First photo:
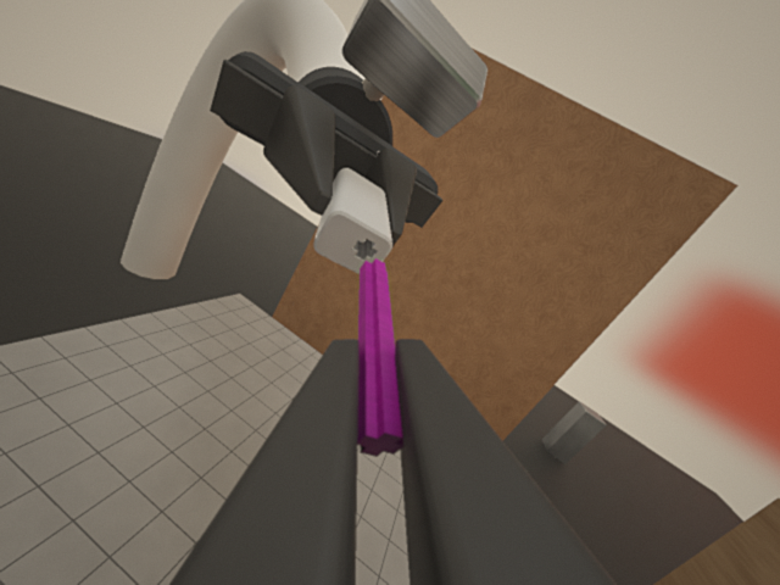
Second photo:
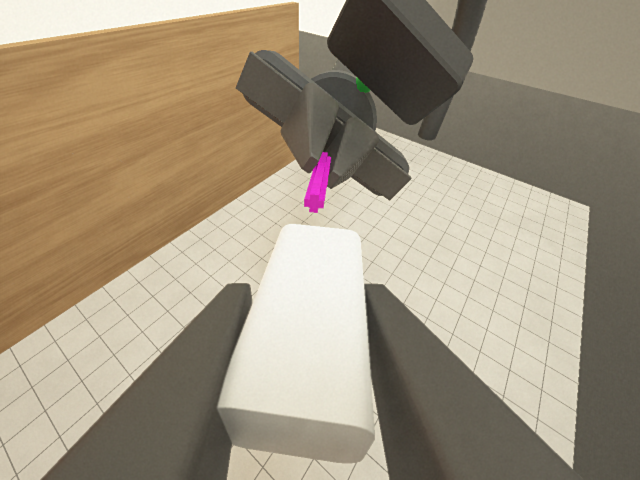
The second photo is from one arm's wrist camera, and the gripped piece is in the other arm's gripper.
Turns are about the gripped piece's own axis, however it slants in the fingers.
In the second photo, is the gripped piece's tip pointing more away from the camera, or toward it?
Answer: toward
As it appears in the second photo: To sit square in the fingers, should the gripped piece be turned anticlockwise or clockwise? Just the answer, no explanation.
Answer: clockwise
